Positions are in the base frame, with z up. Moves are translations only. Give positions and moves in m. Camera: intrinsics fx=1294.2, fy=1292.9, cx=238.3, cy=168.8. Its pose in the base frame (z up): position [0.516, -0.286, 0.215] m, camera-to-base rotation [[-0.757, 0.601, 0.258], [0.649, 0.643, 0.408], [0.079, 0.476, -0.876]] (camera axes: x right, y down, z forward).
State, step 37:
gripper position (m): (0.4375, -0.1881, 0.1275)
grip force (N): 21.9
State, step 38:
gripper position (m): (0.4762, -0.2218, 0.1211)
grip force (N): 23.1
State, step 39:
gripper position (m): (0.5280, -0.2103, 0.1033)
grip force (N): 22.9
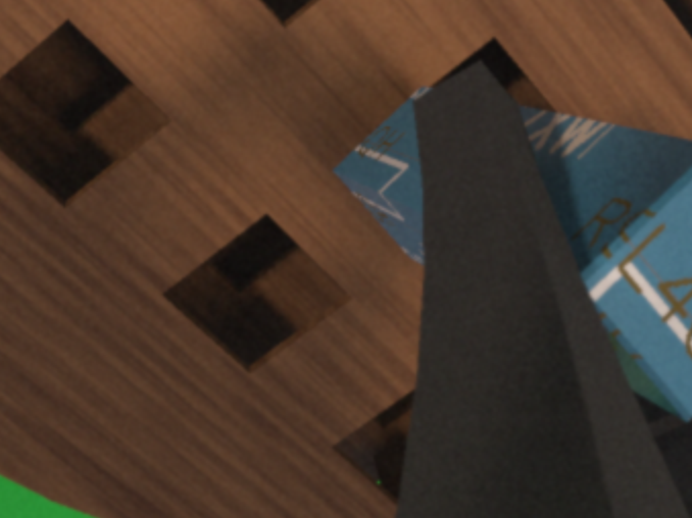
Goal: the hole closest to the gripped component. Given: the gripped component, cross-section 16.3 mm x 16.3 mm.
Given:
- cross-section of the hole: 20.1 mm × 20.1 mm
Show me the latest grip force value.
22.9 N
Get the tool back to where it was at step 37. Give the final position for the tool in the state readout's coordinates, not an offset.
(0.4375, -0.1881, 0.1275)
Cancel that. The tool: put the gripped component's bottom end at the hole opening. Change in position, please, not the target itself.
(-0.0089, 0.0055, -0.0081)
